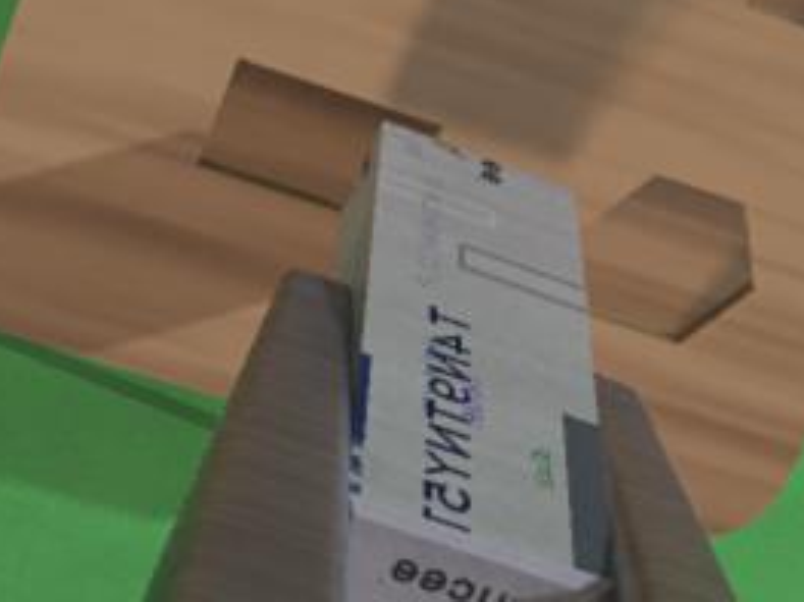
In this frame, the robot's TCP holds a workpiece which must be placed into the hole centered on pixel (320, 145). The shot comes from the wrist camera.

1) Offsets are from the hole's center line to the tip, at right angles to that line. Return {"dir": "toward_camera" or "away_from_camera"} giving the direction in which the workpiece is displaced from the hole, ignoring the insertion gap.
{"dir": "away_from_camera"}
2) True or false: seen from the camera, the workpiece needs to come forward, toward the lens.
True
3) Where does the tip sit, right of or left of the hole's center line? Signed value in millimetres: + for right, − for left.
13.2
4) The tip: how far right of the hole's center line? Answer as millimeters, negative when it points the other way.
13.2
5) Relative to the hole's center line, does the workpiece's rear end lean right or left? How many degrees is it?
4° left
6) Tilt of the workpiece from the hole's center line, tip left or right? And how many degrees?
4° right
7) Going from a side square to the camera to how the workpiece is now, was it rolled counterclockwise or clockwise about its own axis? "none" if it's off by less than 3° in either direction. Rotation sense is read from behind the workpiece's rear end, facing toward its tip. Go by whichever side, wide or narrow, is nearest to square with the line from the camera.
Clockwise
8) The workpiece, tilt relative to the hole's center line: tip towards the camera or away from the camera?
Towards
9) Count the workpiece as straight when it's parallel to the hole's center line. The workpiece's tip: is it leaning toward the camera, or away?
toward
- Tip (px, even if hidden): (458, 194)
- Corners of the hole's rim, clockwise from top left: (238, 57), (443, 126), (398, 230), (196, 165)
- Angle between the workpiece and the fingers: 0°
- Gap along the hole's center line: 8.1 mm
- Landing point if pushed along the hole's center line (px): (453, 157)
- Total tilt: 6°
